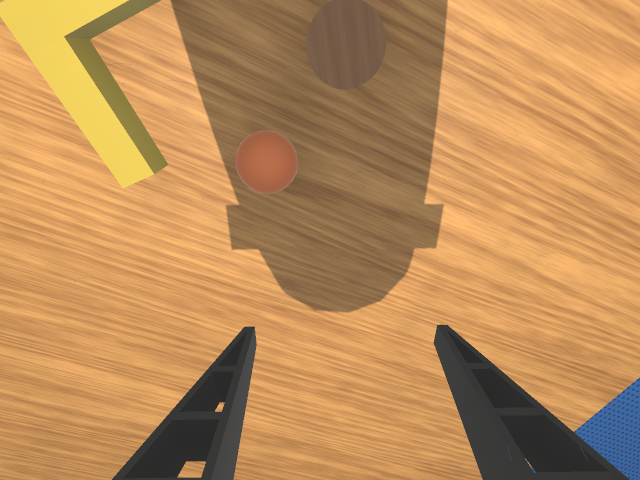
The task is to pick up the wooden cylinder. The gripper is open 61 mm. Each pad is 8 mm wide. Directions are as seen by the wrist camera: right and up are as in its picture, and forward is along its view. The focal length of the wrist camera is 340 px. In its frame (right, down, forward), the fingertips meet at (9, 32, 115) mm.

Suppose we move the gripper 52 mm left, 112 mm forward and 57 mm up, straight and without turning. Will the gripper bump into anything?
No.
